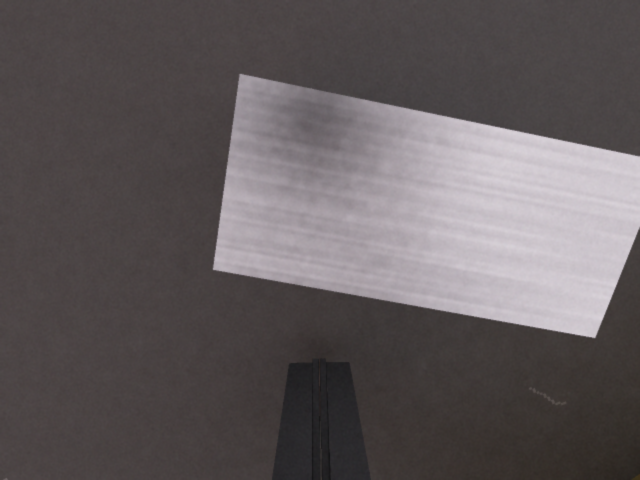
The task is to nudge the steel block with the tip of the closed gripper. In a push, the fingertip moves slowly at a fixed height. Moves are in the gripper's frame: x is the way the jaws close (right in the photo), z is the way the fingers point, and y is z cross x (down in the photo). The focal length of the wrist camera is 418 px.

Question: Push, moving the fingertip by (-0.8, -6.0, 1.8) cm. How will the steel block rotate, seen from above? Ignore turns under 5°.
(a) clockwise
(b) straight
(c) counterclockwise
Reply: a

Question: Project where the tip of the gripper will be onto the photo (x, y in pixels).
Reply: (268, 73)
